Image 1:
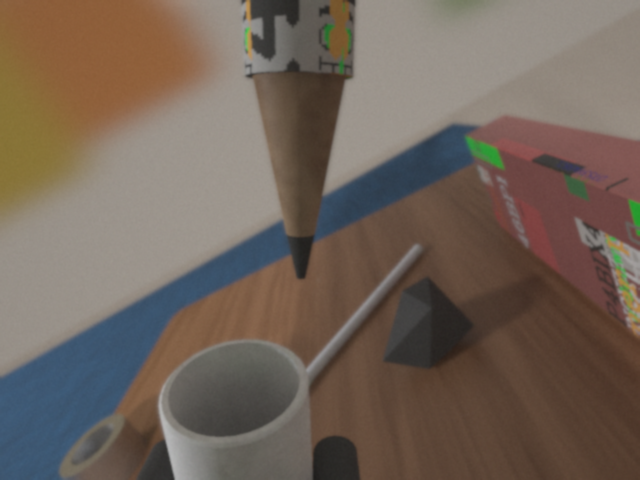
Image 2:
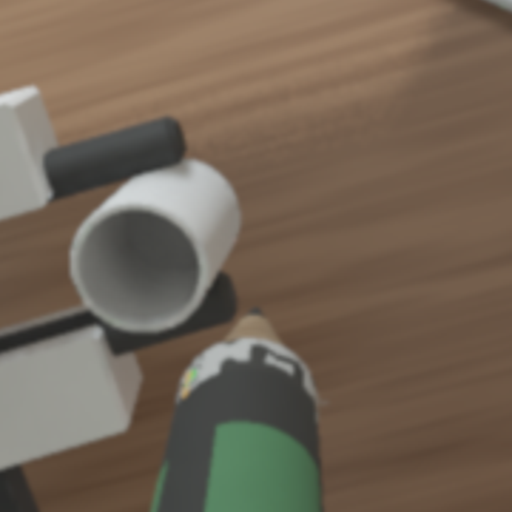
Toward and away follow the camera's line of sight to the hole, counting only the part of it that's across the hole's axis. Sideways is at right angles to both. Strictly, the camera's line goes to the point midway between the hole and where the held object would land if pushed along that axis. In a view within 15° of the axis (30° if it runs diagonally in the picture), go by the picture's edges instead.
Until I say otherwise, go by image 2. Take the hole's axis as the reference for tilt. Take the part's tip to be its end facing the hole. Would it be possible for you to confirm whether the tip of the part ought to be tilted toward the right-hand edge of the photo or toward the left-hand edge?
It ought to be tilted toward the right-hand edge.
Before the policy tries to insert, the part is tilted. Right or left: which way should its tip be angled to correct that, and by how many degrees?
Right, 5 degrees
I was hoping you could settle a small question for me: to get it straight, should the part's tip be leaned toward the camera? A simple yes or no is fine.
Yes
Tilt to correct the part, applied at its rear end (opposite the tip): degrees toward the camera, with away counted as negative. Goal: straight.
-4°
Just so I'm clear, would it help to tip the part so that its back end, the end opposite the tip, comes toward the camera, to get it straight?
No
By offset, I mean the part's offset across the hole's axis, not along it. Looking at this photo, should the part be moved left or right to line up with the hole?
It should be moved left.
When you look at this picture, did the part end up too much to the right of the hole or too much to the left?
right
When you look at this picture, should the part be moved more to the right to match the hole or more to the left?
left
